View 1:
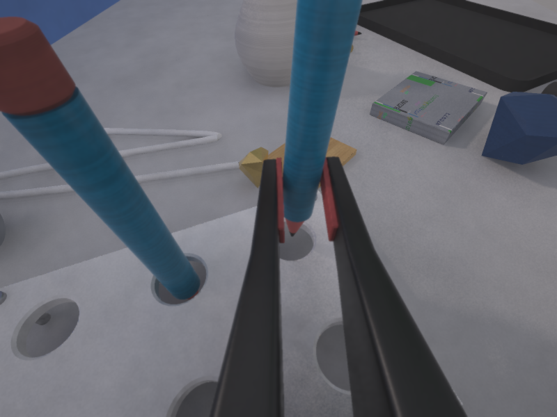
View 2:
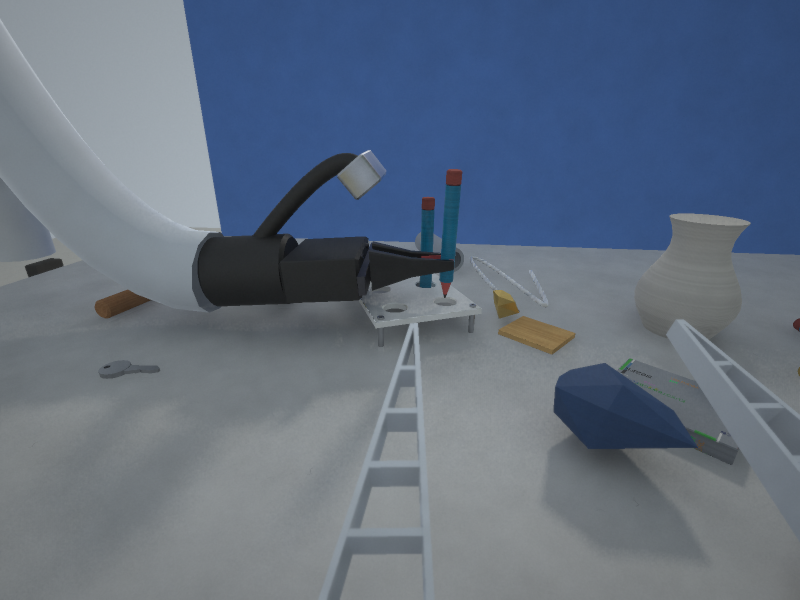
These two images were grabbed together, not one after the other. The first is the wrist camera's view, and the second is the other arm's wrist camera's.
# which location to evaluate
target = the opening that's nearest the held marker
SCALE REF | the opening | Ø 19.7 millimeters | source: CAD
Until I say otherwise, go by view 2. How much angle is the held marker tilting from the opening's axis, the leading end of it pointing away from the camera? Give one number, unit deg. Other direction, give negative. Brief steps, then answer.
If it were straight, the held marker would be seen about 69° from end-on
It's seen about 64° from end-on
Its tail end leans 69 - 64 = 5° closer to the camera, so its leading end points farther from the camera
Answer: 5
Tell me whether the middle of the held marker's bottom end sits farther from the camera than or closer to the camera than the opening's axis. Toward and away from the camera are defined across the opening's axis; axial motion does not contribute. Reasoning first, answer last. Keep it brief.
View 2: leading end at (444, 297), opening at (445, 301)
View 1: leading end at (292, 235), opening at (290, 238)
Let g be the gap along the axis, d the offset away from view 2's camera, and s the offset to the right in view 2
s ≈ -0.7 mm
In view 2 it looks 2.9 mm out along the axis: 0.93 g + 0.37 d = 2.9
In view 1 it looks 0.7 mm across the axis (right is positive): -1.0 d + 0.05 s = 0.7
Solving: g = 3.4 mm, d = -0.7 mm
Answer: Closer
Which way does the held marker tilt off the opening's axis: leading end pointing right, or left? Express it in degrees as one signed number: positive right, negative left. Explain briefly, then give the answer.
Leading end at (444, 297)
50 mm back along its center line: (449, 242)
If it were straight, that would be at (447, 241)
The difference has a component of 1.3 px right
At about 1.24 px/mm, that's 1.3 / 1.24 = 1.0 mm
Its tail end leans asin(1.0 / 50) = 1° that way, so its leading end points left
Answer: -1
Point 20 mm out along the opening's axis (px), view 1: (290, 208)
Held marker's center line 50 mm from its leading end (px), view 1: (309, 127)
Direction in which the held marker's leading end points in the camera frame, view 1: [-0.05, 0.64, 0.77]
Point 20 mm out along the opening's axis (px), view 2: (446, 279)
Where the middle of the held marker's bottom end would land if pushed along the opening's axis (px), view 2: (444, 301)
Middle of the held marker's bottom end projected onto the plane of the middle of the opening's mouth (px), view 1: (292, 239)
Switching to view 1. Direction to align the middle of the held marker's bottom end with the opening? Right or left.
Left
